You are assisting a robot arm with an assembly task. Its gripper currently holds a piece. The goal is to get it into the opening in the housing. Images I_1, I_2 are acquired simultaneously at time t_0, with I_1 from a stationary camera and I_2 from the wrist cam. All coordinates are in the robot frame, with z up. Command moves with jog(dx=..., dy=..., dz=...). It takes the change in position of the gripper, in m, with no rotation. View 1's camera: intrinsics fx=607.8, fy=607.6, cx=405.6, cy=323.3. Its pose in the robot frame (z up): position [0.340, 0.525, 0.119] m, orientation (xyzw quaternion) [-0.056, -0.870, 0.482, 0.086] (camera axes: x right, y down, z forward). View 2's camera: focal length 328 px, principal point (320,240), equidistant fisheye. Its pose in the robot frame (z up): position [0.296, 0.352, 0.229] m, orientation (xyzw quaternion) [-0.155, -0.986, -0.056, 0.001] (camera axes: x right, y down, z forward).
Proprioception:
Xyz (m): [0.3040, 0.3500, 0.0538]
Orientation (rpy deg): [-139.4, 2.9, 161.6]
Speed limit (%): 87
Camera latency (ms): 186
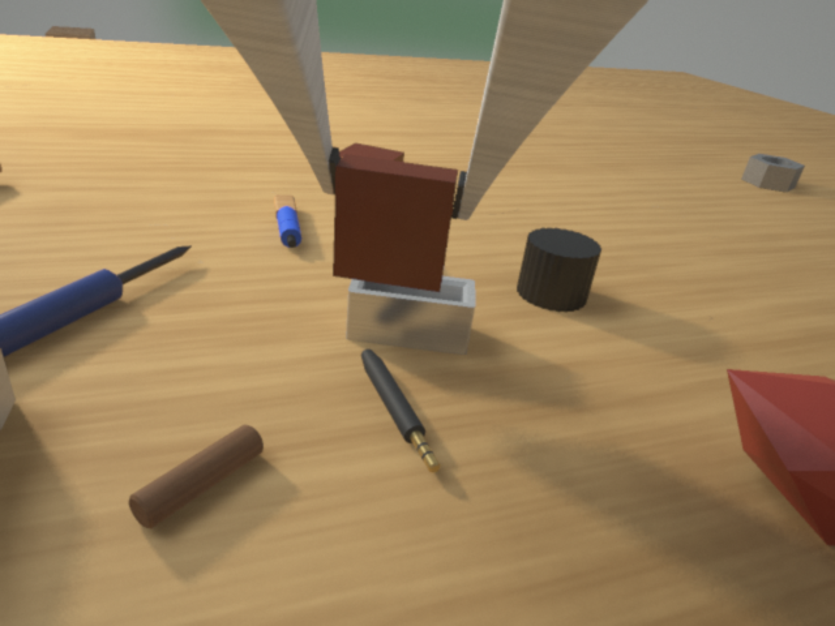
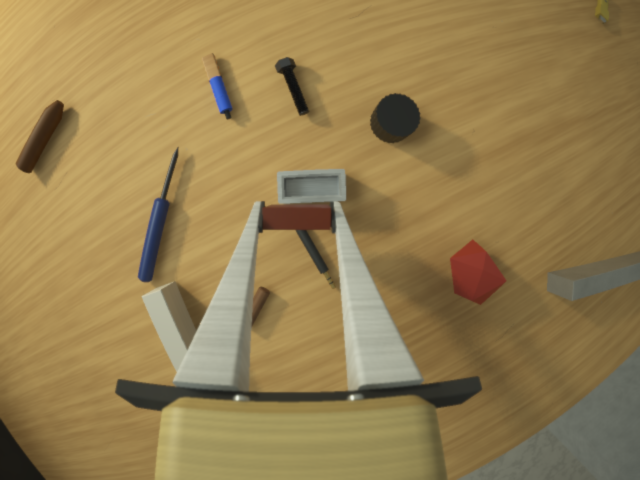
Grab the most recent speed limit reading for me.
87%

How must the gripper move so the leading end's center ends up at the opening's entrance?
jog(dx=-0.0121, dy=-0.0143, dz=-0.0111)
